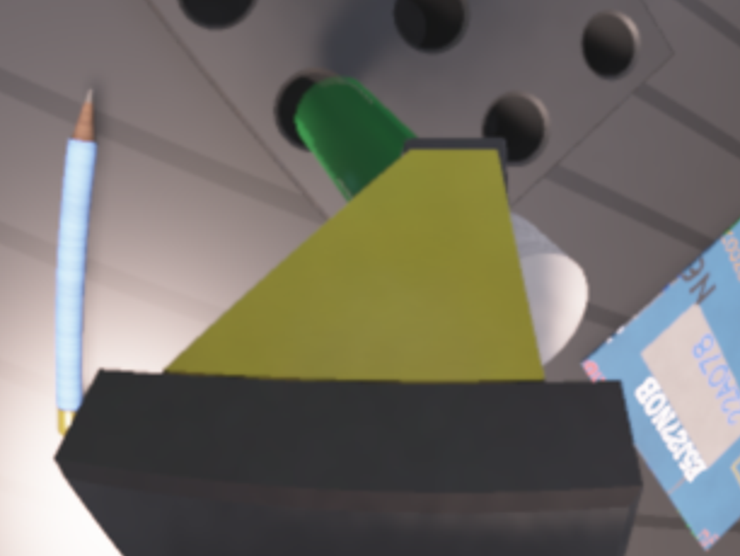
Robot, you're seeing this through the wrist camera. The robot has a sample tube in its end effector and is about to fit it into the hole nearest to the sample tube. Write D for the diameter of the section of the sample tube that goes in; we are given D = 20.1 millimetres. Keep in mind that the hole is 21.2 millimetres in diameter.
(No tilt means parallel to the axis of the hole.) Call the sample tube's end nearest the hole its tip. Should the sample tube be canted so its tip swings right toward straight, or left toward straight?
Right
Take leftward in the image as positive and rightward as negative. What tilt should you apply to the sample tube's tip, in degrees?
-8°
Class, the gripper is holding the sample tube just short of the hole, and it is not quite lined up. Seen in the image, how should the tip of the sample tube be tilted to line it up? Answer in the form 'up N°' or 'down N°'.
down 19°
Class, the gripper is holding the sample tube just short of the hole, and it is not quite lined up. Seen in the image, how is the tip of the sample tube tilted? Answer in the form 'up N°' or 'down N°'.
up 19°
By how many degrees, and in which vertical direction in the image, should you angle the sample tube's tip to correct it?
19° down
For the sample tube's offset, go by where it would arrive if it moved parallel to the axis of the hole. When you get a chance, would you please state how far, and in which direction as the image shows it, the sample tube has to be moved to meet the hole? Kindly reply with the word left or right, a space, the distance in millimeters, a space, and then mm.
left 1.4 mm
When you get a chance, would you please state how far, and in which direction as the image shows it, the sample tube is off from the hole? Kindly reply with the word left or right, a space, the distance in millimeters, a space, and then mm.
right 1.4 mm
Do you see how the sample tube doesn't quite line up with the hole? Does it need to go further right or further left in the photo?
It needs to go further left.
